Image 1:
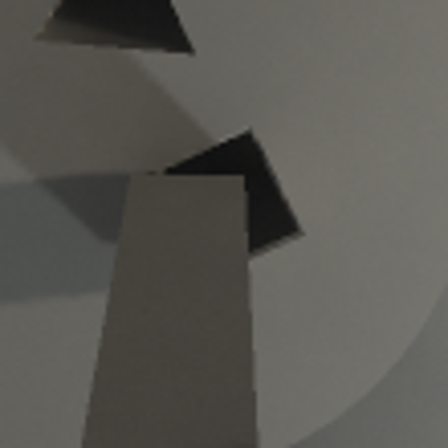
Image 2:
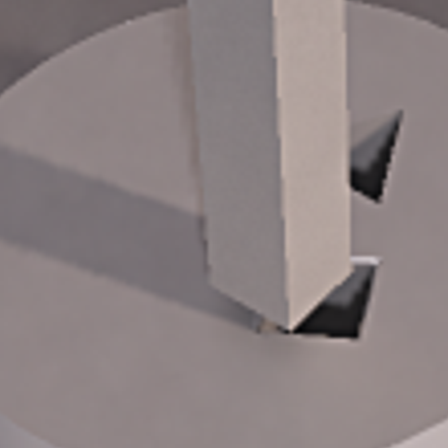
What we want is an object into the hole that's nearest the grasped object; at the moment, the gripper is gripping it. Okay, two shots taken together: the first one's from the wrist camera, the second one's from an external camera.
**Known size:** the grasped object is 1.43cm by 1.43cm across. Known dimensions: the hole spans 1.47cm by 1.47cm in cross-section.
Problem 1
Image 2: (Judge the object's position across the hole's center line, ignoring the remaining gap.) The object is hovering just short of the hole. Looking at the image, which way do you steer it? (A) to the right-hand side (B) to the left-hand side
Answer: A

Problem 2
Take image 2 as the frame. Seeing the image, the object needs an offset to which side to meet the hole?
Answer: The right

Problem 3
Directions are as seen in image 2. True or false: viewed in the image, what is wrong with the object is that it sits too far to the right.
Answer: False

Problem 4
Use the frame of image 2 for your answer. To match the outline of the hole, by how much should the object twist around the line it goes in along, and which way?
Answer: Anticlockwise, 26.5°.

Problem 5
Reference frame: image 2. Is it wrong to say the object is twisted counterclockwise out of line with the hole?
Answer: Yes

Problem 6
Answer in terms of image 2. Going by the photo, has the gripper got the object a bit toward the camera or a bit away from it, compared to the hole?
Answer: A bit away from the camera, 1.4 mm.

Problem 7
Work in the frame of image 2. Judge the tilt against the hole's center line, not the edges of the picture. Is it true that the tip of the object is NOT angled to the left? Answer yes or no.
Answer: no
